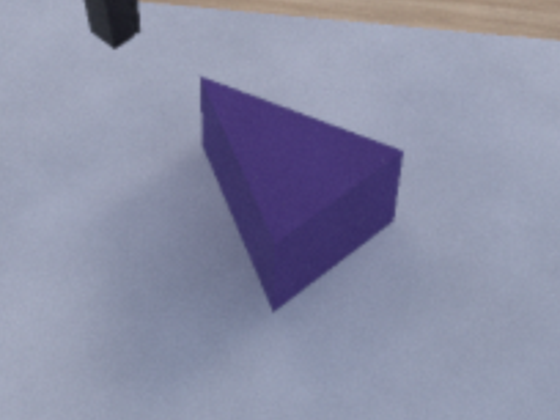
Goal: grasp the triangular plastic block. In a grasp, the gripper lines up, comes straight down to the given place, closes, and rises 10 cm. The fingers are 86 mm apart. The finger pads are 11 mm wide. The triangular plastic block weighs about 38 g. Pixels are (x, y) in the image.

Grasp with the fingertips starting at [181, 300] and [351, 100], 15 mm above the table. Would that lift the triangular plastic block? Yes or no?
Yes
